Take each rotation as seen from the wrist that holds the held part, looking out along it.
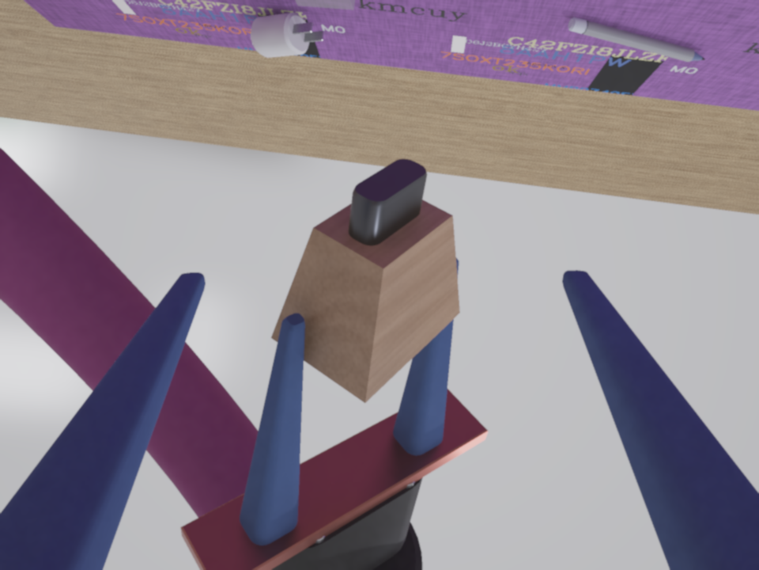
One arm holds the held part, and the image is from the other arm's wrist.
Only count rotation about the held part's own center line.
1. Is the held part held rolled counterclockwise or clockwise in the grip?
clockwise
